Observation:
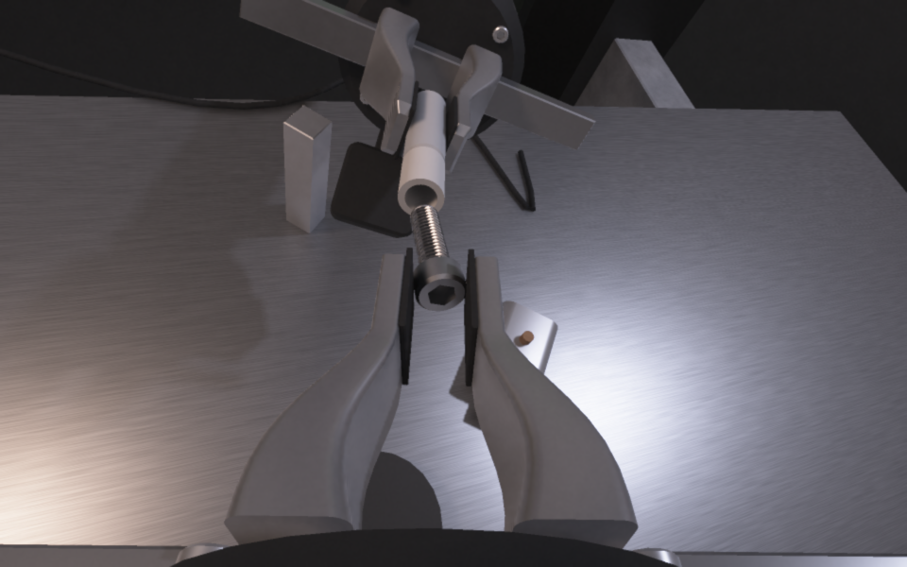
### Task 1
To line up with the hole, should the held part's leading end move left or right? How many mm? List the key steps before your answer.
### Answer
Tip at (423, 215), hole at (421, 198)
Gap along the axis ≈ 7.3 mm
Pushed straight in, it lands at (425, 195)
Its miss has a component of 4.0 px right
Scale that way ≈ 4.59 px/mm
Offset = 4.0 / 4.59 = 0.9 mm
Answer: left, 0.9 mm
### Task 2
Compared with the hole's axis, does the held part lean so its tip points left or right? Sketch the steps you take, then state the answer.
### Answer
Tip at (423, 215)
20 mm back along its center line: (439, 282)
If it were straight, that would be at (419, 282)
The difference has a component of 19.9 px right
At about 5.62 px/mm, that's 19.9 / 5.62 = 3.5 mm
Its tail end leans asin(3.5 / 20) = 10° that way, so its tip points left
Answer: left
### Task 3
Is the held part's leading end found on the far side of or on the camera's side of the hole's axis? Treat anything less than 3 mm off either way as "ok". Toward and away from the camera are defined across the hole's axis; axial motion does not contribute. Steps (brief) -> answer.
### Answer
Tip at (423, 215), hole at (421, 198)
Gap along the axis ≈ 7.3 mm
Pushed straight in, it lands at (425, 195)
Its miss has a component of 3.3 px towards the camera
Scale that way ≈ 3.83 px/mm
Offset = 3.3 / 3.83 = 0.9 mm
Answer: ok
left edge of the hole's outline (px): (404, 197)
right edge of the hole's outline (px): (437, 199)
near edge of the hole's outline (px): (422, 184)
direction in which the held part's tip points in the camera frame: [-0.18, -0.69, 0.70]
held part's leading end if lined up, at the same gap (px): (419, 218)
